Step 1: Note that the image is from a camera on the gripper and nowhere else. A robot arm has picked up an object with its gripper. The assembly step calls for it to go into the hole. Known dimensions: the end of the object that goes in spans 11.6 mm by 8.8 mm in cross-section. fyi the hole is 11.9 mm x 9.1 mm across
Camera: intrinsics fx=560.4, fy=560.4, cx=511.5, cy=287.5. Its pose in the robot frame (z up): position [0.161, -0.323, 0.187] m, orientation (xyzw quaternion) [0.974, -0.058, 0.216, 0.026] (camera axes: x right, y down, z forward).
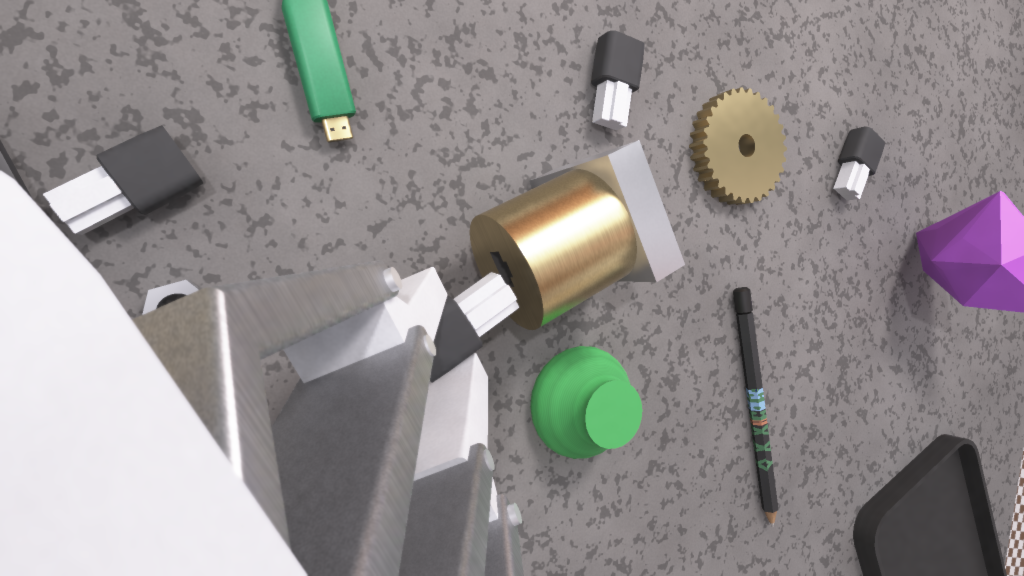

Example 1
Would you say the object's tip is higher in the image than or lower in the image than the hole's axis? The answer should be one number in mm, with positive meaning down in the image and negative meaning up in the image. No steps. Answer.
5.7
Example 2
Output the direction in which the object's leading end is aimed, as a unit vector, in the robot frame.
[0.88, 0.47, 0.10]
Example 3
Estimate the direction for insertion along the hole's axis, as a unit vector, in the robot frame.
[0.94, 0.33, 0.00]
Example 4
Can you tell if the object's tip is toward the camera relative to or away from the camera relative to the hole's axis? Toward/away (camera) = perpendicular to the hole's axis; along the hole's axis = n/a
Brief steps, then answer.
Leading end at (505, 289), hole at (502, 269)
Gap along the axis ≈ 4.9 mm
Pushed straight in, it lands at (519, 281)
Its miss has a component of 9.5 px toward the camera
Scale that way ≈ 1.25 px/mm
Offset = 9.5 / 1.25 = 7.6 mm
Answer: toward
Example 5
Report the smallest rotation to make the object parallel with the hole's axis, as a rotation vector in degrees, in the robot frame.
[-2, 6, -8]
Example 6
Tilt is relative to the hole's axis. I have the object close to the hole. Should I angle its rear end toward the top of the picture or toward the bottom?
Top
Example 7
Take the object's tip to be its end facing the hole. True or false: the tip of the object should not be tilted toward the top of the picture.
True
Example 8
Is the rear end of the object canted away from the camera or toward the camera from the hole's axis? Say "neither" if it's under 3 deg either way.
away
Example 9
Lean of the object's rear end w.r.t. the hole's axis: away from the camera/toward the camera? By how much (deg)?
away, 7 deg
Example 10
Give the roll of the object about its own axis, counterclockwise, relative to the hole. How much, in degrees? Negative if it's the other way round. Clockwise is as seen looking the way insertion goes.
-4
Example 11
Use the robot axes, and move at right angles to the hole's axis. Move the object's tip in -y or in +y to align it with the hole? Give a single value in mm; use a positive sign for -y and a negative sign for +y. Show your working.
Move down in the image ≈ -5.7 mm, along [0.33, -0.92, 0.20]
Move away from the camera ≈ 7.6 mm, along [0.07, -0.19, -0.98]
y: -5.7 × -0.92 + 7.6 × -0.19 = 3.8 mm
Answer: -3.8
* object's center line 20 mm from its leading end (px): (450, 329)
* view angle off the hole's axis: 68 deg
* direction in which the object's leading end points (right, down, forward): [0.79, -0.57, 0.24]
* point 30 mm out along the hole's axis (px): (416, 315)
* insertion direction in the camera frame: [0.81, -0.45, 0.37]
